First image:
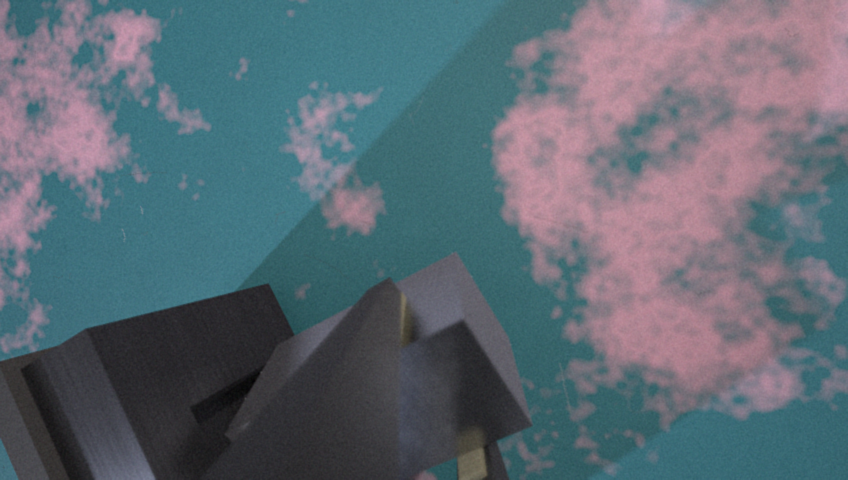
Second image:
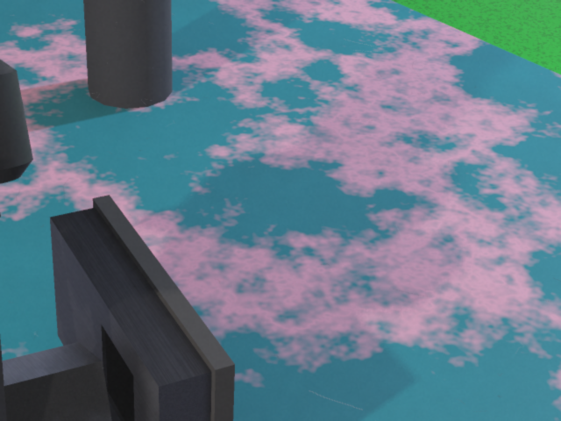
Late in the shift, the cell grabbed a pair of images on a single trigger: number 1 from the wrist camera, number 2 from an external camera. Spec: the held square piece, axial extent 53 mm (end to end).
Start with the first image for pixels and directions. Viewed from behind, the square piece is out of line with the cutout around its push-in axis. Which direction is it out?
Counterclockwise
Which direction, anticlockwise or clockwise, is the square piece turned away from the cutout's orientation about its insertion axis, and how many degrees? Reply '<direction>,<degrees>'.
anticlockwise,22
